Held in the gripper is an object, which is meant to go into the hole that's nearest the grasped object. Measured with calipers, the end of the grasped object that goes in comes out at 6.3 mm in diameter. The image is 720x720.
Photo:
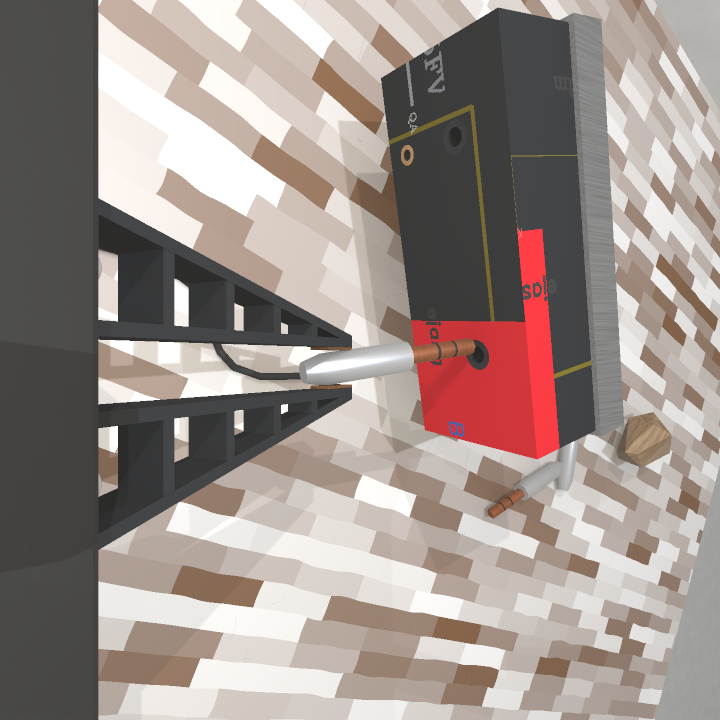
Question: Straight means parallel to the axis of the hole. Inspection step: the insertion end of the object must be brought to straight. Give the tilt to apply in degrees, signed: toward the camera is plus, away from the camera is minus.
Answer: -7°
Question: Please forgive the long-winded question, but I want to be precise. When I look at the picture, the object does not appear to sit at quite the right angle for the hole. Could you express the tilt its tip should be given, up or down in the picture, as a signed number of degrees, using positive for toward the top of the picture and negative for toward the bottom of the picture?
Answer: +6°
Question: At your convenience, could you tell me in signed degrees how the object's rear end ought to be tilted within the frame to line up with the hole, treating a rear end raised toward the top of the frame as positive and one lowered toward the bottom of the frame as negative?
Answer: -6°
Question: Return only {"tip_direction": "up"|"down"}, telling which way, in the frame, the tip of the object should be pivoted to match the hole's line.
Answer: {"tip_direction": "up"}
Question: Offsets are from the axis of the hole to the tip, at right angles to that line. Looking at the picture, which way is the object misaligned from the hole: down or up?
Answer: Up
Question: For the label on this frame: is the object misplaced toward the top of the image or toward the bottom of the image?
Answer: Top
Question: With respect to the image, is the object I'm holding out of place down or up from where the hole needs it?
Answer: up
